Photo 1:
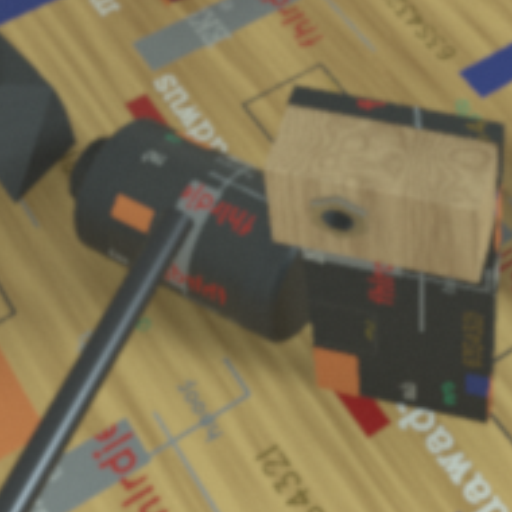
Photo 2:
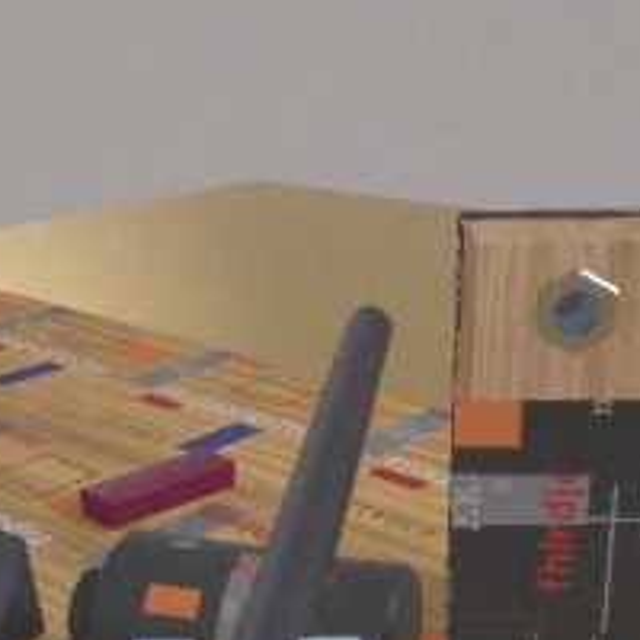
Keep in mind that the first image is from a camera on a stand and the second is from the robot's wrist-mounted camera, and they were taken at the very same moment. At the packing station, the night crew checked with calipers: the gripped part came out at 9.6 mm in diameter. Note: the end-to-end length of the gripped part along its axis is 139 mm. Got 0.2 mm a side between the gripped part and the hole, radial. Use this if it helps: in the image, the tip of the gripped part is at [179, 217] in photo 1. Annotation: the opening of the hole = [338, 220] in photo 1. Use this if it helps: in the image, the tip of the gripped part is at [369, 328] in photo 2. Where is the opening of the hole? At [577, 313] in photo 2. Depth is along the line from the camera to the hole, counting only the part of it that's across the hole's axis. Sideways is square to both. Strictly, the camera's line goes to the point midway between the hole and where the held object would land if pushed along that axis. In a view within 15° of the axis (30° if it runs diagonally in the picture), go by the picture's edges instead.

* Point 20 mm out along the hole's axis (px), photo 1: [317, 279]
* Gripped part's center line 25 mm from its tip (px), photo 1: [135, 292]
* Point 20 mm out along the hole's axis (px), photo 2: [597, 340]
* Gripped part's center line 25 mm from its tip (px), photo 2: [355, 373]
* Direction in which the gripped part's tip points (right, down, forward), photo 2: [0.19, -0.40, 0.90]
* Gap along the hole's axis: 9.2 mm
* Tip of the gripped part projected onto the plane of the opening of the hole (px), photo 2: [368, 316]
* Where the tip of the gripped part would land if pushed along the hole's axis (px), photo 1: [190, 191]
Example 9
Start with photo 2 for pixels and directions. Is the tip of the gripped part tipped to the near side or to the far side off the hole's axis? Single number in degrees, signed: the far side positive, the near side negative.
-0.5
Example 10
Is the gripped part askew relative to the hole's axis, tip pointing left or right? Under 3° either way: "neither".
Right
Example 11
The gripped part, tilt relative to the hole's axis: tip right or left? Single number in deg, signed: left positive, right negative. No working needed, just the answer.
-8.6
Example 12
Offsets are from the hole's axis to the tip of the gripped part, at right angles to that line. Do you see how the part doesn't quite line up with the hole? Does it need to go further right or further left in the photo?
It needs to go further right.
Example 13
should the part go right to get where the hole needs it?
yes
